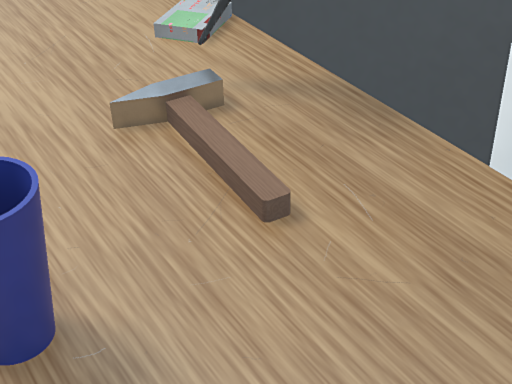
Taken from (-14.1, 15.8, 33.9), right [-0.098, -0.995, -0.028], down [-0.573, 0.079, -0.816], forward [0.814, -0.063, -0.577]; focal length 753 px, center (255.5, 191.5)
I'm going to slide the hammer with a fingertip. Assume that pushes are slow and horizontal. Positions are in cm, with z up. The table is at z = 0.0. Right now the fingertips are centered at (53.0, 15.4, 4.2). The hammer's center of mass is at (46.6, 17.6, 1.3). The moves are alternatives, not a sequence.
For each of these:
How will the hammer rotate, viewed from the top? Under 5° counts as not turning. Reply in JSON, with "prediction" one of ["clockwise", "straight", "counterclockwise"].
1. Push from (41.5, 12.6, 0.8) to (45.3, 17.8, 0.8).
{"prediction": "clockwise"}
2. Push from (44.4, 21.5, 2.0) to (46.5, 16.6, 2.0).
{"prediction": "counterclockwise"}
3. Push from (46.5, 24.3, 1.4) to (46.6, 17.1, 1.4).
{"prediction": "counterclockwise"}
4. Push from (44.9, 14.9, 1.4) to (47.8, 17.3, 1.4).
{"prediction": "counterclockwise"}
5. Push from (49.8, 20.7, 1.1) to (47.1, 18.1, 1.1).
{"prediction": "straight"}
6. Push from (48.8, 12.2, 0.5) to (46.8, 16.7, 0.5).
{"prediction": "straight"}
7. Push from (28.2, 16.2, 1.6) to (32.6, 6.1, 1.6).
{"prediction": "counterclockwise"}
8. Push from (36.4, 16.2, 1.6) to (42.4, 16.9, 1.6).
{"prediction": "counterclockwise"}
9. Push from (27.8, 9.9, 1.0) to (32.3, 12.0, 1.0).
{"prediction": "straight"}
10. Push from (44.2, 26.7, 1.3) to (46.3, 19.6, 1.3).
{"prediction": "straight"}
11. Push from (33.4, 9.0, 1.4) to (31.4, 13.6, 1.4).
{"prediction": "clockwise"}
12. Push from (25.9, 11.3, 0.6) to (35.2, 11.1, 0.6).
{"prediction": "counterclockwise"}
